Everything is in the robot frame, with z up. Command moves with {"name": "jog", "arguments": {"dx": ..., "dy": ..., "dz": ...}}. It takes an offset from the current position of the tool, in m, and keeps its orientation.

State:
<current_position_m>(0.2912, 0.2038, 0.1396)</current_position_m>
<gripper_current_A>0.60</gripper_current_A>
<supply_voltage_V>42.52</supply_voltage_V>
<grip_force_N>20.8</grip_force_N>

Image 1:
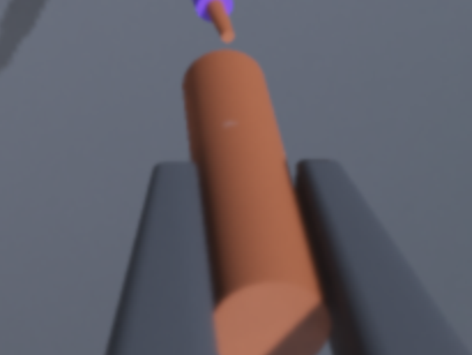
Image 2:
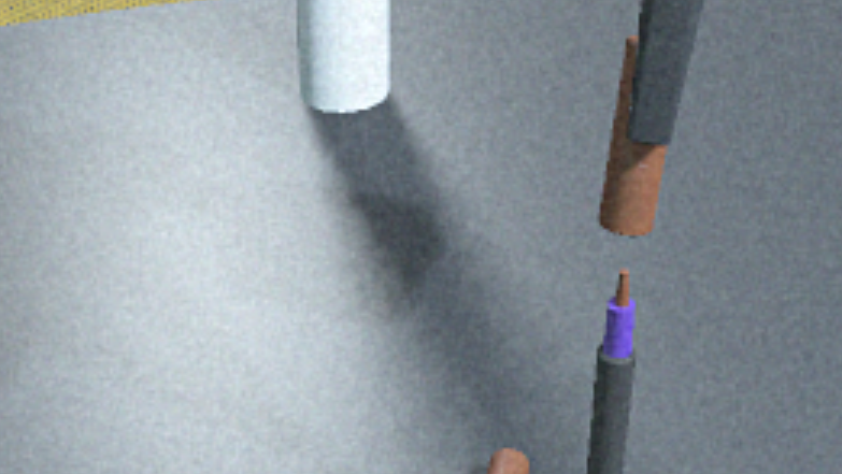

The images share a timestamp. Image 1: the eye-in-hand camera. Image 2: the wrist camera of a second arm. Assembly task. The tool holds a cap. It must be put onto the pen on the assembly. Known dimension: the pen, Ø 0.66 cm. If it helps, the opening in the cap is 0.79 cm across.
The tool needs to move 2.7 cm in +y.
{"name": "jog", "arguments": {"dx": 0.0000, "dy": 0.0270, "dz": 0.0000}}
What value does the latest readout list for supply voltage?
42.52 V
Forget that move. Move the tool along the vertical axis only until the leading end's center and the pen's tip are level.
{"name": "jog", "arguments": {"dx": 0.0000, "dy": 0.0000, "dz": -0.0100}}
